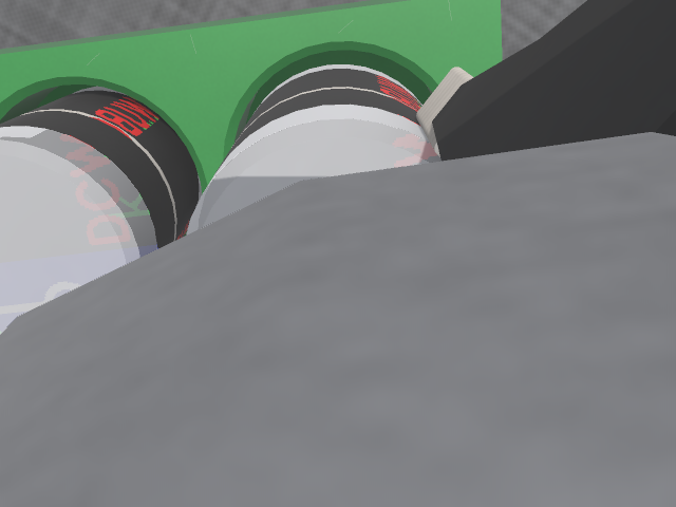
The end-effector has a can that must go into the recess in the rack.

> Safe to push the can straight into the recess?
Yes. It's lined up and straight, so slide it straight in.
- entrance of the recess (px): [344, 167]
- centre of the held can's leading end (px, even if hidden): [340, 165]
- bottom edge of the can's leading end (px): [340, 249]
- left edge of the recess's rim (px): [232, 167]
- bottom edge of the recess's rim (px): [343, 270]
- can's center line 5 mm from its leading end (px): [340, 171]
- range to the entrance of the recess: 15.9 cm
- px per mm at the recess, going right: 4.3
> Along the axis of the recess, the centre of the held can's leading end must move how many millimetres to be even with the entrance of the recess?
Hard to tell from nearly end-on: roughly 0 to 4 mm. A look from the side would settle it.
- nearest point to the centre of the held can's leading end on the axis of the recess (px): [344, 167]
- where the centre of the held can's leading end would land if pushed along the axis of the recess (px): [340, 165]
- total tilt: 0°
